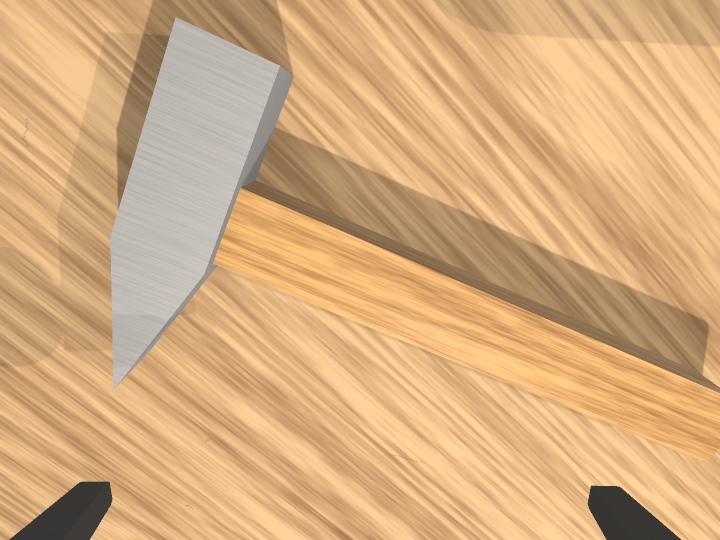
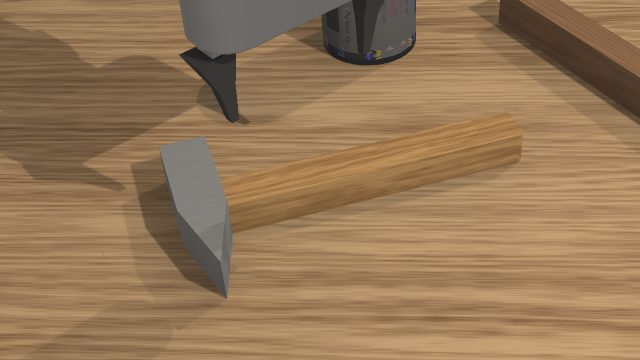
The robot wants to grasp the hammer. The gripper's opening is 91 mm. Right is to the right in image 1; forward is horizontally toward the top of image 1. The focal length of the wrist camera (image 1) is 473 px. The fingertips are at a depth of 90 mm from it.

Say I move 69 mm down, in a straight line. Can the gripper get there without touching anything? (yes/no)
yes

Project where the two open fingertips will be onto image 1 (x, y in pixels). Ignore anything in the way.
(215, 336) and (490, 339)

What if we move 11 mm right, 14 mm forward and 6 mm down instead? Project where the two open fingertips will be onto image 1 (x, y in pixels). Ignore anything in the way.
(175, 406) and (641, 411)

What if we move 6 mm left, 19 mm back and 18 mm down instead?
(136, 503) and (519, 506)
